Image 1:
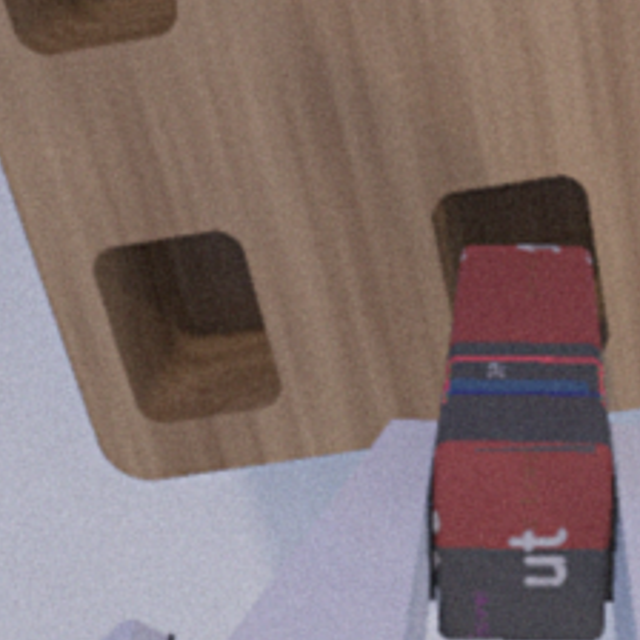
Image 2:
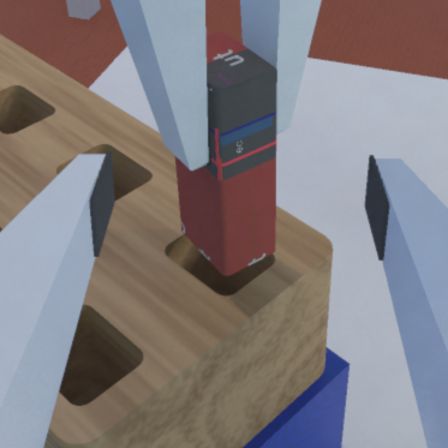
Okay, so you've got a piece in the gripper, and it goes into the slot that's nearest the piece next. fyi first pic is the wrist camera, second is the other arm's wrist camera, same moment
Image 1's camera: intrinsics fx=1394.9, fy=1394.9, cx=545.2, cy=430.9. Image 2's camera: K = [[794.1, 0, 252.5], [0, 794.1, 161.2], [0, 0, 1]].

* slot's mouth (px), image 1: [522, 278]
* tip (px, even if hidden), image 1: [525, 325]
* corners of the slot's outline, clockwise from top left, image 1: [426, 195], [584, 170], [613, 355], [464, 378]
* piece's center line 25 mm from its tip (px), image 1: [524, 415]
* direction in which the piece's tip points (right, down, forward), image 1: [-0.01, -0.45, 0.89]
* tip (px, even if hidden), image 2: [227, 241]
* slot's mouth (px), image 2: [219, 254]
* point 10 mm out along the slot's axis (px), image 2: [218, 225]
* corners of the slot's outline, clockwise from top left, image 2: [159, 250], [214, 214], [281, 258], [226, 300]
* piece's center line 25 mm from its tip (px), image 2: [224, 161]
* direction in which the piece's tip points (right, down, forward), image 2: [0.01, 0.79, 0.61]
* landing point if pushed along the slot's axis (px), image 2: [228, 261]
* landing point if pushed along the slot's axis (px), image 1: [525, 304]
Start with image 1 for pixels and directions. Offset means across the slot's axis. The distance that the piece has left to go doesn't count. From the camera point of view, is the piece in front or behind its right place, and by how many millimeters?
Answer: Behind, 3.5 mm
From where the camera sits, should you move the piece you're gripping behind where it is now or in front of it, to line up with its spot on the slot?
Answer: In front
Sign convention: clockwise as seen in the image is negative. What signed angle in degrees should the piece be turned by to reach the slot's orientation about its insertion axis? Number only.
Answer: 10
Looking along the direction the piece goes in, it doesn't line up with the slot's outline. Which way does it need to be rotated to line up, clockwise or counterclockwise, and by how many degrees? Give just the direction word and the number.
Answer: counterclockwise 10
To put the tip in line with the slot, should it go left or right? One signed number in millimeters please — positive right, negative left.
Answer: -0.4
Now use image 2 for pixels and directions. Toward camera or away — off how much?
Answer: 2.8 mm toward the camera.
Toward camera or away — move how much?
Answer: 2.8 mm away from the camera.
